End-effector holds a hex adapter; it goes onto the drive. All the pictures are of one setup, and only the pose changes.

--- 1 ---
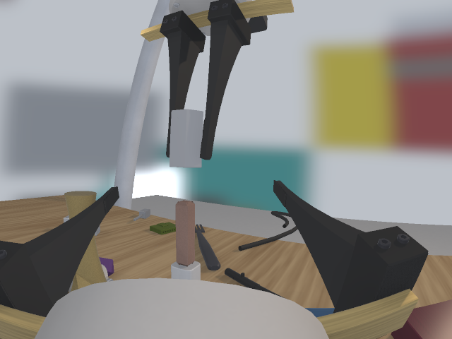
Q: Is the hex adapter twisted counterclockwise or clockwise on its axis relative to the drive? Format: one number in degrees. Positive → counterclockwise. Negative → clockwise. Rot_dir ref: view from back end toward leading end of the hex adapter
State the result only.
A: 0.0
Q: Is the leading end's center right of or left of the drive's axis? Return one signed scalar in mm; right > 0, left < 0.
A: 0
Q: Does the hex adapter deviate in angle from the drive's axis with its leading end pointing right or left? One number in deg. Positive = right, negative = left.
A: 0.0

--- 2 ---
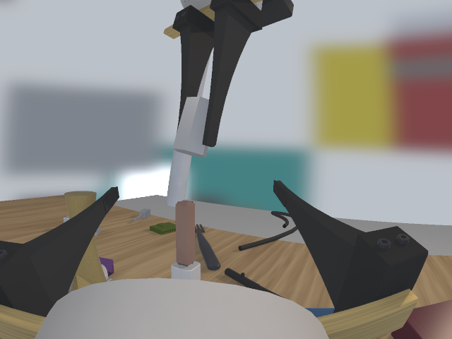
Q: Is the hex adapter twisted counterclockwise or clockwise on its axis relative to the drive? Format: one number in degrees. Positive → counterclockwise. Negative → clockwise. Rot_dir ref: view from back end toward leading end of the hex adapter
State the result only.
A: -10.0
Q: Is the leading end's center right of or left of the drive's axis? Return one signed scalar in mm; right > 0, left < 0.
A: 2
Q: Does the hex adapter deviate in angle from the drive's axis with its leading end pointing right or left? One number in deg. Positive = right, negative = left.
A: -12.5

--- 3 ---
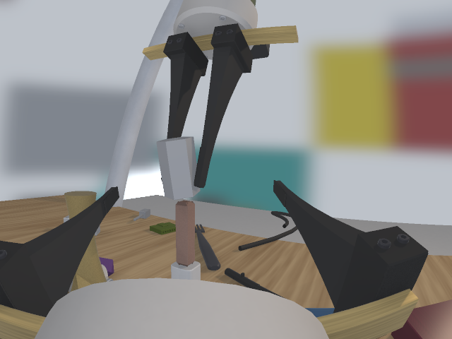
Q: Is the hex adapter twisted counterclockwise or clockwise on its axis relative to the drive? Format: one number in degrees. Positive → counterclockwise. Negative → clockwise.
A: -22.1
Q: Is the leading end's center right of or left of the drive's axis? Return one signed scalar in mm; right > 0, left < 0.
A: -2
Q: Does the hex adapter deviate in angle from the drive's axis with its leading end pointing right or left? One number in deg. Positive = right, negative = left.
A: 8.9

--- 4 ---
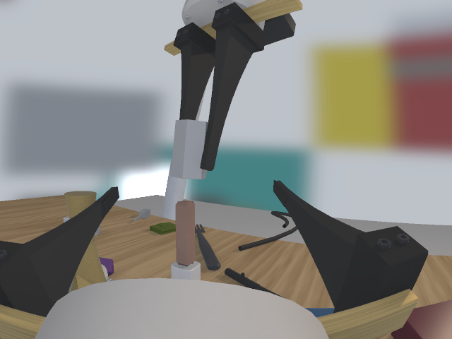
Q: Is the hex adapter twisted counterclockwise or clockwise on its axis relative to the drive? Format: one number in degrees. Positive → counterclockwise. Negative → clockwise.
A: -16.3
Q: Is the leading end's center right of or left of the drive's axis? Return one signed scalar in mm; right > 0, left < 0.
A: 2
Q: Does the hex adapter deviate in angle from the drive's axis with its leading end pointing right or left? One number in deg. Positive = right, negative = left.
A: -3.2

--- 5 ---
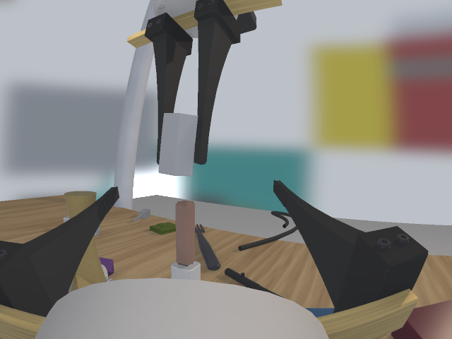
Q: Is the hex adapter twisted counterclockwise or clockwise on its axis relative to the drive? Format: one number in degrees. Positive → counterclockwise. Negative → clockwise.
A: 0.0
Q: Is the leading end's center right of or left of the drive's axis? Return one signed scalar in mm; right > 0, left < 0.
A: -6
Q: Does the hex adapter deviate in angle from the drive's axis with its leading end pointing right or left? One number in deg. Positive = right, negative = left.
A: -3.6

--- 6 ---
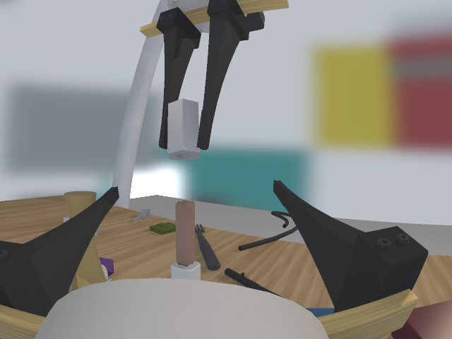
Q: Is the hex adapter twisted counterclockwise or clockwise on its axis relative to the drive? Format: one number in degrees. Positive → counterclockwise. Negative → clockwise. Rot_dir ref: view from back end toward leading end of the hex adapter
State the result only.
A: 0.0
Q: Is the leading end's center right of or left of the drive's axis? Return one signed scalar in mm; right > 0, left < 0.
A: -1
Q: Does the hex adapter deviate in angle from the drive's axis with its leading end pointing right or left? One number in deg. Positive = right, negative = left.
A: 2.9

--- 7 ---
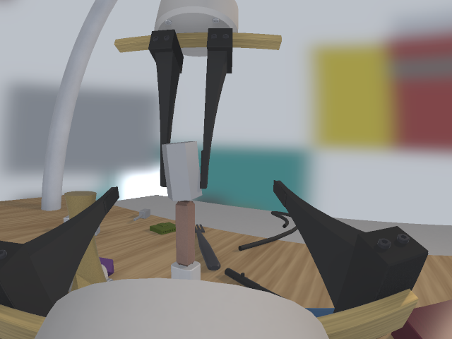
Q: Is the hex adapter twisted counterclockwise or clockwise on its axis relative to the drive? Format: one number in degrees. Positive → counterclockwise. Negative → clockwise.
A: 22.9
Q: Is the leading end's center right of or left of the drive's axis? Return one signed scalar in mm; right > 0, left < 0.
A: 0
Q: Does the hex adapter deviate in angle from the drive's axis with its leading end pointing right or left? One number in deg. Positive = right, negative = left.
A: 7.5

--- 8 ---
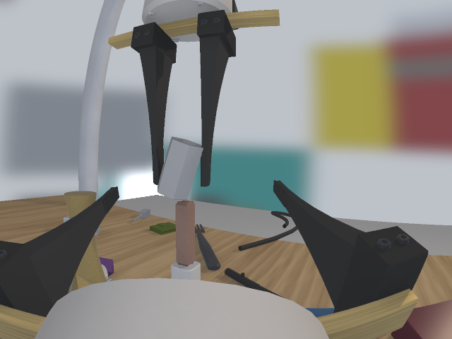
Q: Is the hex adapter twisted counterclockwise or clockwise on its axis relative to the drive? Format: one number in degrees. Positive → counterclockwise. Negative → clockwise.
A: 11.8
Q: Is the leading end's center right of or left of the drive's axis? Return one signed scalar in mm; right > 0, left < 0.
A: -9
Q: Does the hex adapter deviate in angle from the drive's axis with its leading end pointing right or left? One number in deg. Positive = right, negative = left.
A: -15.1
